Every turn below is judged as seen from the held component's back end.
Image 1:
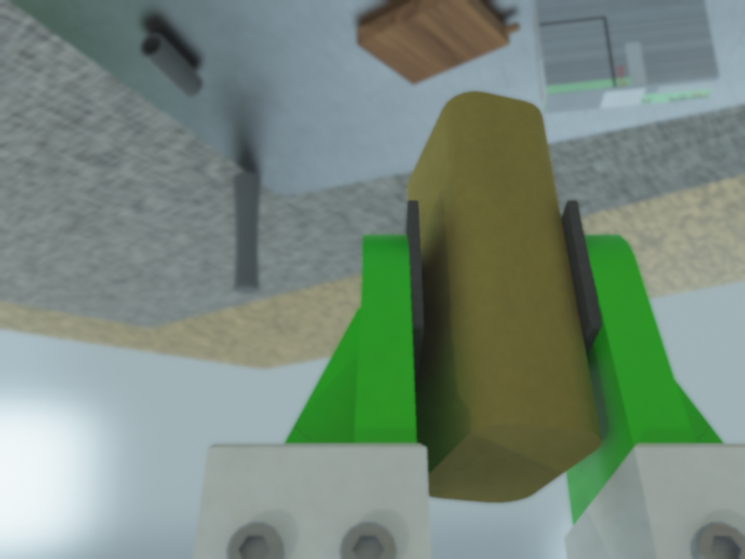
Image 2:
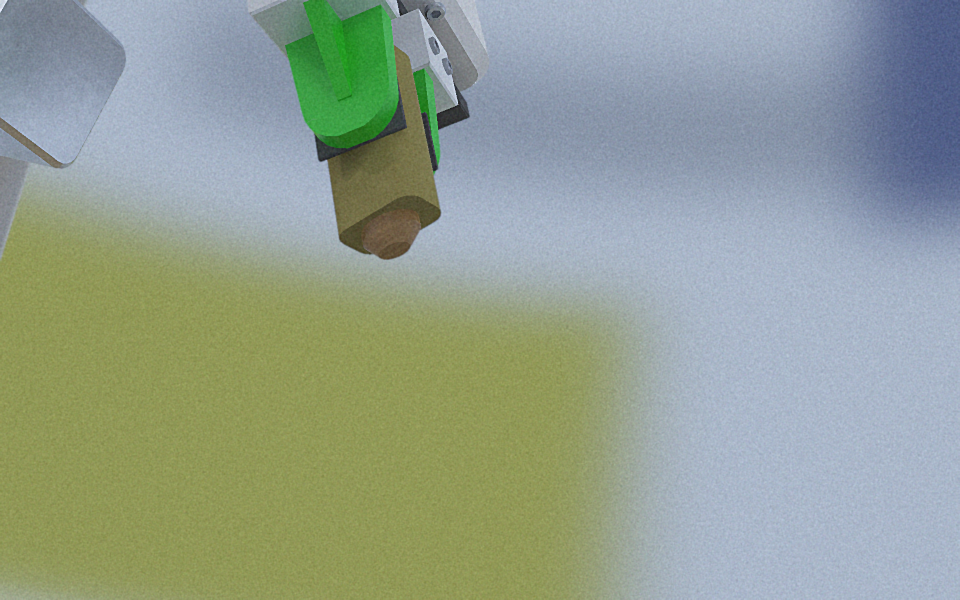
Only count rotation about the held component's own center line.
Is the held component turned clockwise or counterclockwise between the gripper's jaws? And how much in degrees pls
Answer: Clockwise, 15°

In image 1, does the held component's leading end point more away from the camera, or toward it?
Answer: Away
